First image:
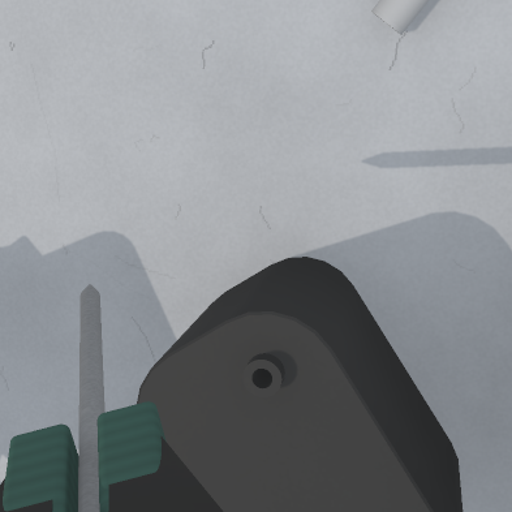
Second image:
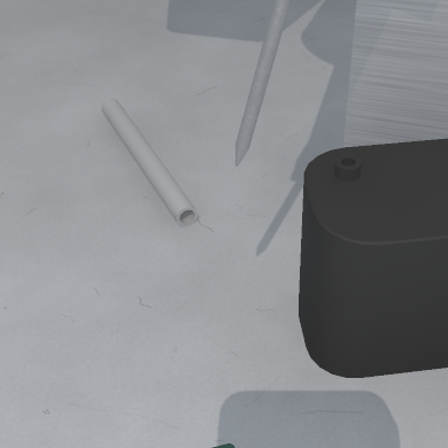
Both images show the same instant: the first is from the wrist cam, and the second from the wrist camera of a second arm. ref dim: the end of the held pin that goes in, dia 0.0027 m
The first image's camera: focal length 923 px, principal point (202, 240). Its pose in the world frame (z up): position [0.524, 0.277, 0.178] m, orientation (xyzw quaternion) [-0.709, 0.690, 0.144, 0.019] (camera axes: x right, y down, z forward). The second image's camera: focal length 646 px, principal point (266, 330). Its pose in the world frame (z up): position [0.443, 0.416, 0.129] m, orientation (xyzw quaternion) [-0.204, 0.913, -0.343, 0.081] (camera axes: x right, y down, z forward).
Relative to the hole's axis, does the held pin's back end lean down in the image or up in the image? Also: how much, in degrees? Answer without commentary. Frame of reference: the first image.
9° down
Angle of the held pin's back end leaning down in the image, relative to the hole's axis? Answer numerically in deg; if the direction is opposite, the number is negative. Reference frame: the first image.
+9
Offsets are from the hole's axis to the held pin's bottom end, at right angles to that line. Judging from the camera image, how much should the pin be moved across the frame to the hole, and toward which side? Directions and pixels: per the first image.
23.5 mm toward the right
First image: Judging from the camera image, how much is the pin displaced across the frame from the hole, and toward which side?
23.5 mm toward the left
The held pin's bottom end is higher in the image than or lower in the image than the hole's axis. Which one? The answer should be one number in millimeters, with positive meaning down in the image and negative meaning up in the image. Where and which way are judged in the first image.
-15.1
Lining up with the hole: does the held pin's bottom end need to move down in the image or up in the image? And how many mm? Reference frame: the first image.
15.1 mm down
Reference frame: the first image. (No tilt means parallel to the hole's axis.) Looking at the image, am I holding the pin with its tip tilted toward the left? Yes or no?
Yes
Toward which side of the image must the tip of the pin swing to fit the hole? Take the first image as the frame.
Right
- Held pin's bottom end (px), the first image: (90, 285)
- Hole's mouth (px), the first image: (262, 378)
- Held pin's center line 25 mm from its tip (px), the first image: (91, 366)
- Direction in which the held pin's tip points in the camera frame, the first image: [-0.12, -0.33, 0.94]
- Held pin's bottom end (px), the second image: (236, 166)
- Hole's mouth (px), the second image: (348, 161)
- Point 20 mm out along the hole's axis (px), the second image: (357, 74)
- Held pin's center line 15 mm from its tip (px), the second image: (258, 88)
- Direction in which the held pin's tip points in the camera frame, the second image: [-0.29, 0.79, 0.54]
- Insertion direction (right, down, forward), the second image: [0.01, 0.66, 0.75]
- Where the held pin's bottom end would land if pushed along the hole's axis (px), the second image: (238, 204)
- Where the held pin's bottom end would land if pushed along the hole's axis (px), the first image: (111, 272)
